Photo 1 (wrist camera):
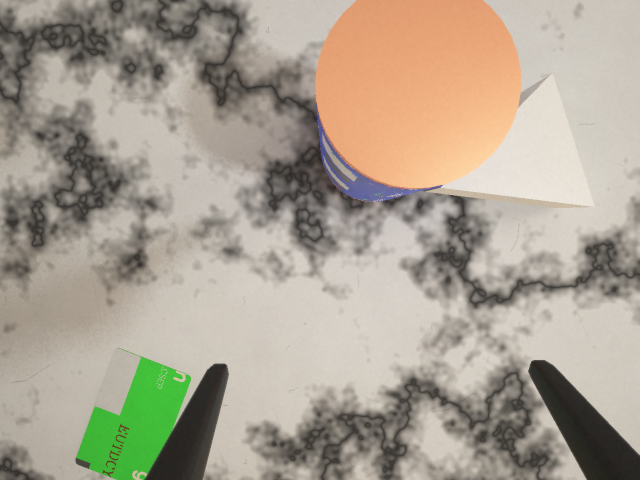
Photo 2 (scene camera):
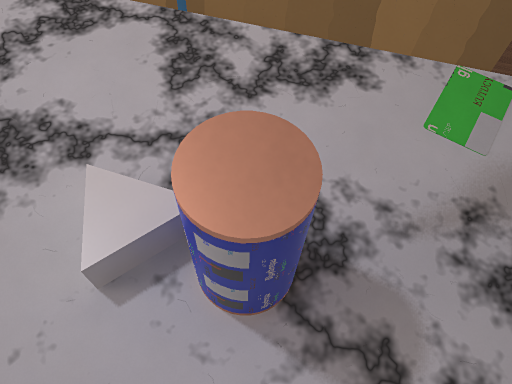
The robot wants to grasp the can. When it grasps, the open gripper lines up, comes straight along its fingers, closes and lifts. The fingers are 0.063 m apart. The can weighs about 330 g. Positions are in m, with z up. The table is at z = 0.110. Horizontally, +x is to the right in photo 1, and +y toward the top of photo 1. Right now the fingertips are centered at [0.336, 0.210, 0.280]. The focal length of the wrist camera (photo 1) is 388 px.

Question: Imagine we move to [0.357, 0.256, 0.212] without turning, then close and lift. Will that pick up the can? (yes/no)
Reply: no

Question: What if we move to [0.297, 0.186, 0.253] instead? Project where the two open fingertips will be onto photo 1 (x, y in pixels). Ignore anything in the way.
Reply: [118, 414] and [337, 412]

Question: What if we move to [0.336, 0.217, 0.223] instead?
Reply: [268, 288] and [445, 286]
